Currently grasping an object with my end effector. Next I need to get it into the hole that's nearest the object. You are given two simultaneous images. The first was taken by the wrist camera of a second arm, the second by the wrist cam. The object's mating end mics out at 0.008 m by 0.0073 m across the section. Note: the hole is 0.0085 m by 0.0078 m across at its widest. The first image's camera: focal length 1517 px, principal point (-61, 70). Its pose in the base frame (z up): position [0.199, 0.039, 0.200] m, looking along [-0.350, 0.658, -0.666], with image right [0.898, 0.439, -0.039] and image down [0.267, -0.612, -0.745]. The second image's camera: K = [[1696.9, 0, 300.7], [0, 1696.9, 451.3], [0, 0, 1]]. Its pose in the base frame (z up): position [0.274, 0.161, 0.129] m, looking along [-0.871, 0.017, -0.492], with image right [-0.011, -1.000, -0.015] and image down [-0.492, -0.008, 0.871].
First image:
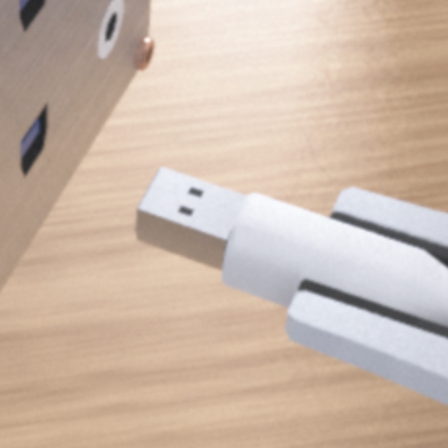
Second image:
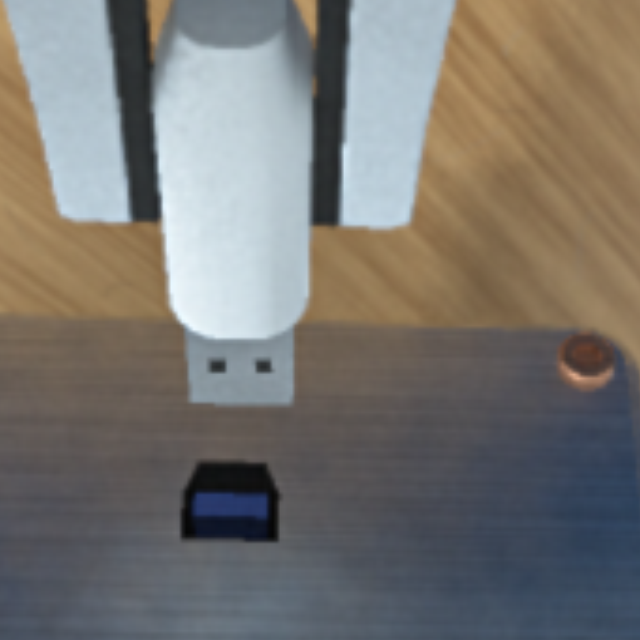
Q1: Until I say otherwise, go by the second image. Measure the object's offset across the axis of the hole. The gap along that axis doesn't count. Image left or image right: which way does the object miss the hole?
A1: Image right
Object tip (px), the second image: (243, 367)
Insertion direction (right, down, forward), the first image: [-0.89, -0.28, 0.37]
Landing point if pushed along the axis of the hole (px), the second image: (246, 466)
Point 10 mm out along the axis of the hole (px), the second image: (228, 444)
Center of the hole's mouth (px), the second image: (230, 500)
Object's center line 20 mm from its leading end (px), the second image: (237, 208)
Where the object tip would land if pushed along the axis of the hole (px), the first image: (30, 167)
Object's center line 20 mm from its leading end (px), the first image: (297, 259)
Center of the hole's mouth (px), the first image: (34, 142)
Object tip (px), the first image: (146, 206)

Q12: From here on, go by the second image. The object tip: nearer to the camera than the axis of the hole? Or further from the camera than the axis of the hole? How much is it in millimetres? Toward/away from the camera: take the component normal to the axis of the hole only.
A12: 3.4 mm further

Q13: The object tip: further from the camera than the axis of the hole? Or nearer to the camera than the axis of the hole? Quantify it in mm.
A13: 3.4 mm further
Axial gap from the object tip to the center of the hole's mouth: 16.3 mm
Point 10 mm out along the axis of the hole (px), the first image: (105, 165)
